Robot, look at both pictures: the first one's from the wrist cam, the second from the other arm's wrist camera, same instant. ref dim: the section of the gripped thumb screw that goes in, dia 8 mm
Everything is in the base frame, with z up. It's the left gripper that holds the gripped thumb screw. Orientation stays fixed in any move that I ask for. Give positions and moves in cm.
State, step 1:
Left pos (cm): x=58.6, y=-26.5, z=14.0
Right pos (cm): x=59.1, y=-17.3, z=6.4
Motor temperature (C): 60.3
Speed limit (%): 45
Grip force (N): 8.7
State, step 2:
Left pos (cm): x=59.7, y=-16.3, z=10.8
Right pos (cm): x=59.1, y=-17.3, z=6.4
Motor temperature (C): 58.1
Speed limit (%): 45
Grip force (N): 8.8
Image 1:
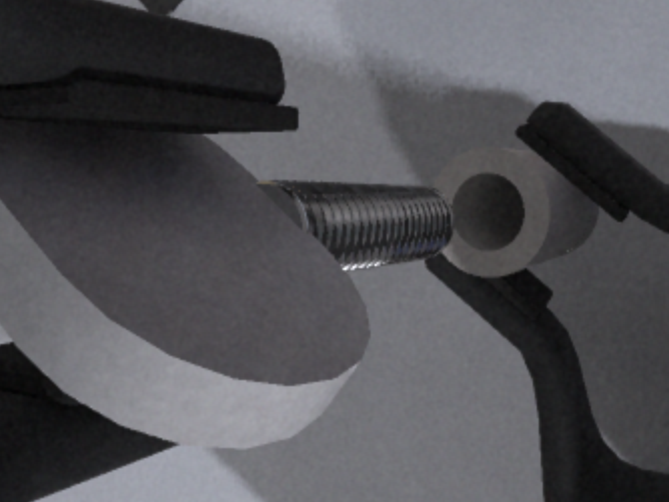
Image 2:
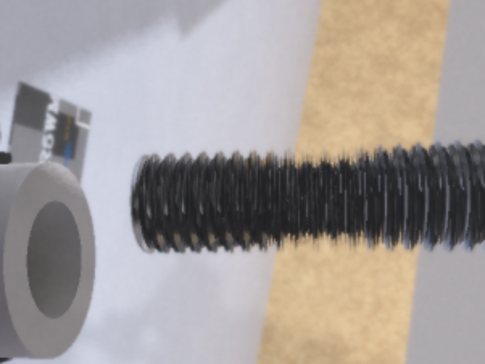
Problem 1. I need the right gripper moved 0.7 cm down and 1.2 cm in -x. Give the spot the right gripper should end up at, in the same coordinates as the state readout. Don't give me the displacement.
x=57.9, y=-17.3, z=5.7
